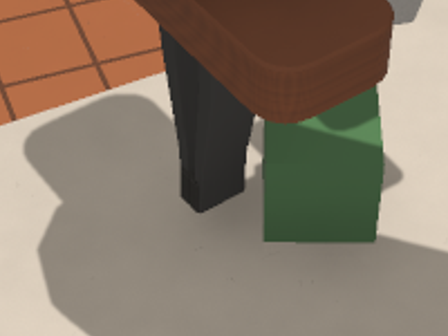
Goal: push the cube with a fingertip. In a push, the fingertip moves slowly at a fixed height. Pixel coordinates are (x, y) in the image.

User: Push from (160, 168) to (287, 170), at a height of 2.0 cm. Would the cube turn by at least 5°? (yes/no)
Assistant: no
